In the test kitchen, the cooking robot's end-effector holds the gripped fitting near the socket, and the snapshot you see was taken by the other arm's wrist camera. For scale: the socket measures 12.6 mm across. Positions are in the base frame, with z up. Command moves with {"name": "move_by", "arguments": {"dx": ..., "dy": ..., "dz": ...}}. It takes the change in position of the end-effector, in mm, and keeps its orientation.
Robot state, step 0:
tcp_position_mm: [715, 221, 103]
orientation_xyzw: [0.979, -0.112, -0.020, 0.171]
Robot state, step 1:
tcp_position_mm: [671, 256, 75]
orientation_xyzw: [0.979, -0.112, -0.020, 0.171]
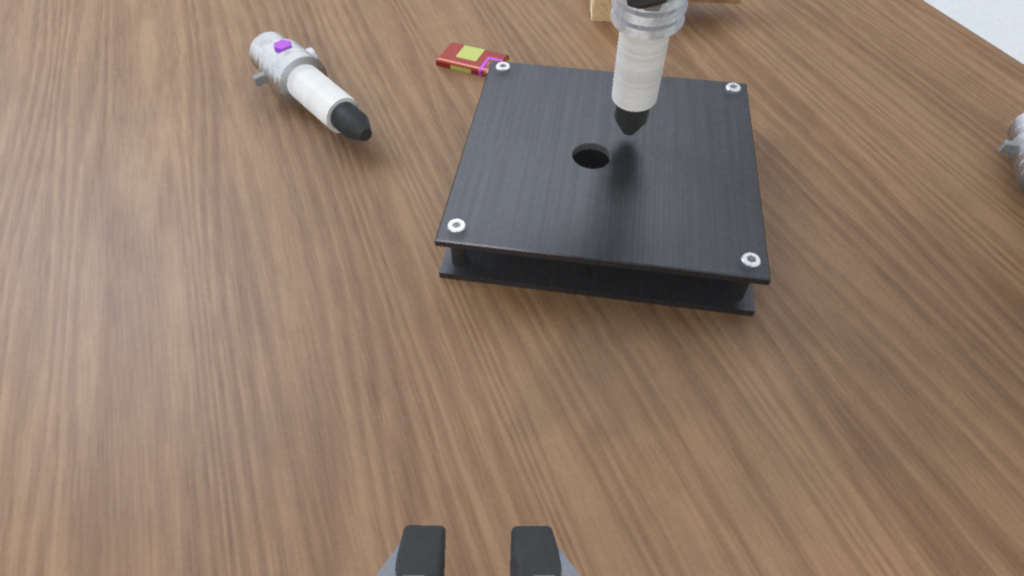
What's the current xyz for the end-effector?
[671, 256, 75]
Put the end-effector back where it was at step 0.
{"name": "move_by", "arguments": {"dx": 44, "dy": -35, "dz": 28}}
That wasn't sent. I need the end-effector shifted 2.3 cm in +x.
{"name": "move_by", "arguments": {"dx": 23, "dy": 0, "dz": 0}}
